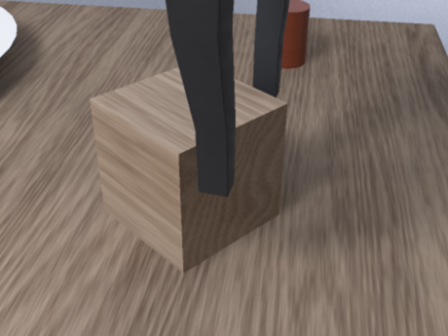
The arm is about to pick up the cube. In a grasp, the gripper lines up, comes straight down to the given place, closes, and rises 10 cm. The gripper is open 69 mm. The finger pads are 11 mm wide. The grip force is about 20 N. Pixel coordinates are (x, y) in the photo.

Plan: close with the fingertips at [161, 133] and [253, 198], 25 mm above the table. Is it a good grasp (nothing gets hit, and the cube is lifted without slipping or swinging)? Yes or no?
Yes
